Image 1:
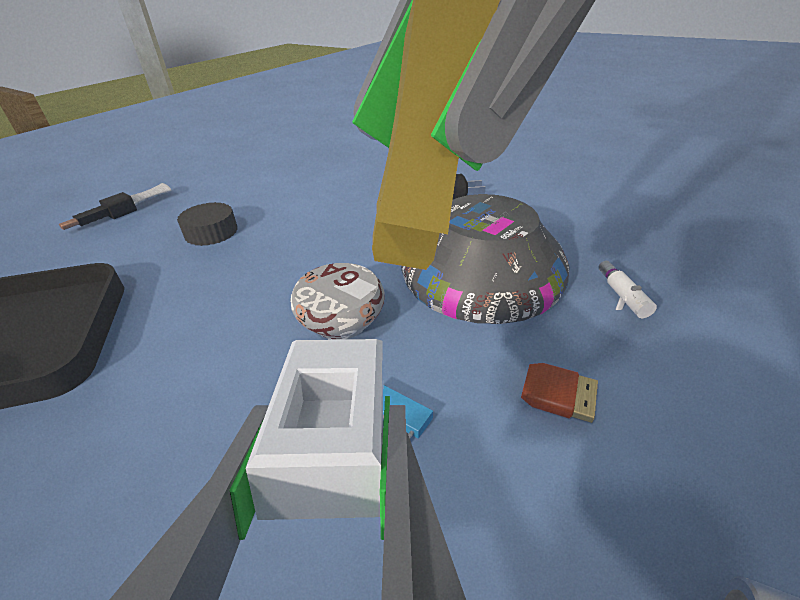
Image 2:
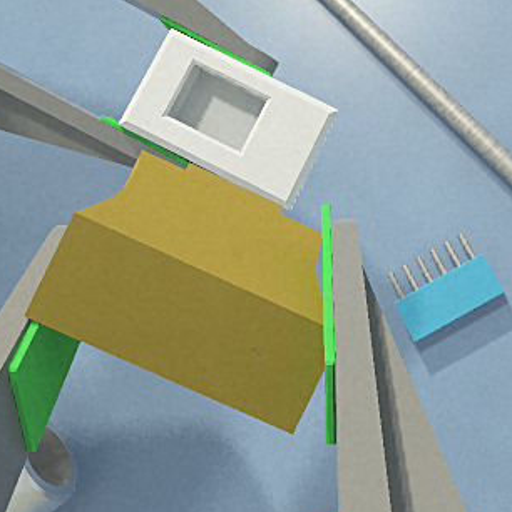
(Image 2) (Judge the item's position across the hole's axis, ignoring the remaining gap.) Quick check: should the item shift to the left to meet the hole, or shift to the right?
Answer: It should shift to the left.

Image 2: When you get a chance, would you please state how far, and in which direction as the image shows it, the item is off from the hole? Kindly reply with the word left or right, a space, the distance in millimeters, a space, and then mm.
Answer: right 6 mm

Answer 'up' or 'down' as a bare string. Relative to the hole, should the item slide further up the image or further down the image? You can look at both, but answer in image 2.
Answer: up

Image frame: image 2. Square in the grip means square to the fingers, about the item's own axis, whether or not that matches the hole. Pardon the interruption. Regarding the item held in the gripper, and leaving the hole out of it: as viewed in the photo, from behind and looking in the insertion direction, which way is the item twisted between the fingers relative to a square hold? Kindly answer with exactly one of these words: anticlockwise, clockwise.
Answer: clockwise

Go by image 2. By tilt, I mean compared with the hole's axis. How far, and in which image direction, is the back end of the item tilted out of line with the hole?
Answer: 3° to the right

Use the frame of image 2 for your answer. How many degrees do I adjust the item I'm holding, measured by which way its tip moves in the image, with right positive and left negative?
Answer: 3°

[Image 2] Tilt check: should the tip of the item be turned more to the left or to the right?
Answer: right

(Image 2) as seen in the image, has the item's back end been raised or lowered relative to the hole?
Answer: it's been lowered.

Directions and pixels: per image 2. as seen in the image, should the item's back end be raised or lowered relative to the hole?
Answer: it should be raised.

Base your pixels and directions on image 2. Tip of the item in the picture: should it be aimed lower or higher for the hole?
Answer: lower
